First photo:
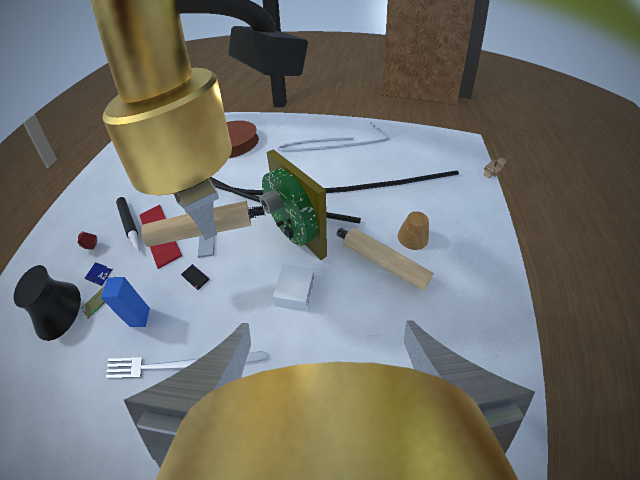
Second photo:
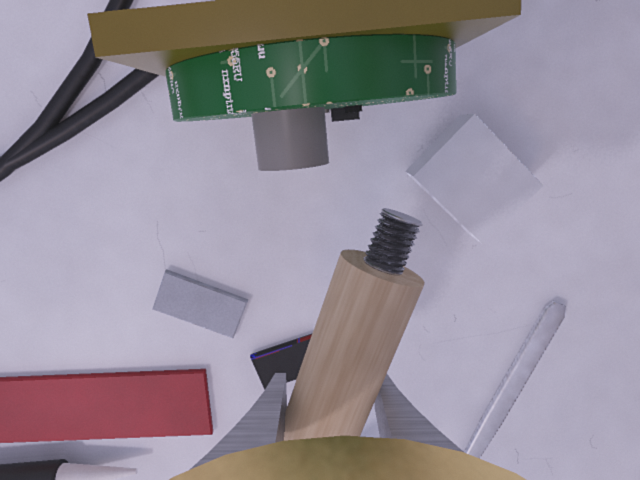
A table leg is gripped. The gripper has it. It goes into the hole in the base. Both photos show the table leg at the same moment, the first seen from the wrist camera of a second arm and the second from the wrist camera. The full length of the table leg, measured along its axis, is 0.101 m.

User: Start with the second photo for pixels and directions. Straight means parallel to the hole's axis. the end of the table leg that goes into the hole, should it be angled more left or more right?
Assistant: left
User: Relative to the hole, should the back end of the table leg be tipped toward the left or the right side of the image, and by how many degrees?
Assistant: Toward the right side, 24 degrees
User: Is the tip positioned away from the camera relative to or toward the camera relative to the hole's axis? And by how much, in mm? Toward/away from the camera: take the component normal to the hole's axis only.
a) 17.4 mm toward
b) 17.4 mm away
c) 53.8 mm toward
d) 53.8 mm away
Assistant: a
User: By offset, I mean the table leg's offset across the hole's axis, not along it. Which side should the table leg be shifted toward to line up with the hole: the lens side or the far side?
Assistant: the far side
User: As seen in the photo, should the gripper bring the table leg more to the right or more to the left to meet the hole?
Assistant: It should bring it more to the left.
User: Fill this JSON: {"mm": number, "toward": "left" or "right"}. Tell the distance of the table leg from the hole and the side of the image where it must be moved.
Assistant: {"mm": 24.9, "toward": "left"}
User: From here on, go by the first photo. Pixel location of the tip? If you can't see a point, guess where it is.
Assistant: (264, 210)
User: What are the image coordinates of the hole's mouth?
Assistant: (264, 205)
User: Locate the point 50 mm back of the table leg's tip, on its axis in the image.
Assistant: (203, 222)
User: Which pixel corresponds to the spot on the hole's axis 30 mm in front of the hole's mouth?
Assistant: (235, 220)
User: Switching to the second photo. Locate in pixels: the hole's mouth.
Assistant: (293, 166)
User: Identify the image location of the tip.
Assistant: (402, 215)
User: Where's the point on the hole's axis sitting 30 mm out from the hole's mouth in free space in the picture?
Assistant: (305, 276)
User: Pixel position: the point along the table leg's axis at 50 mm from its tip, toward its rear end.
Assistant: (330, 402)
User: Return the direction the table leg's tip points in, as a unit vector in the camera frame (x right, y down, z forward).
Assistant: [0.32, -0.92, -0.24]
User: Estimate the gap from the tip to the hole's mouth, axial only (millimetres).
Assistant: 11.5 mm
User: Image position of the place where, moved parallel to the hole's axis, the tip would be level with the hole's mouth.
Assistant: (399, 163)
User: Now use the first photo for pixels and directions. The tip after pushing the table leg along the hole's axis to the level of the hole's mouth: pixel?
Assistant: (276, 203)
